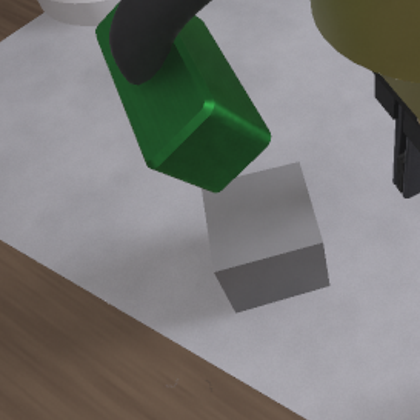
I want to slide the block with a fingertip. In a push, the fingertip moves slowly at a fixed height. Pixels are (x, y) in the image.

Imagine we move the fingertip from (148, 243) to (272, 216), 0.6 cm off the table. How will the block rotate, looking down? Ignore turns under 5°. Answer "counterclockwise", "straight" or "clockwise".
clockwise
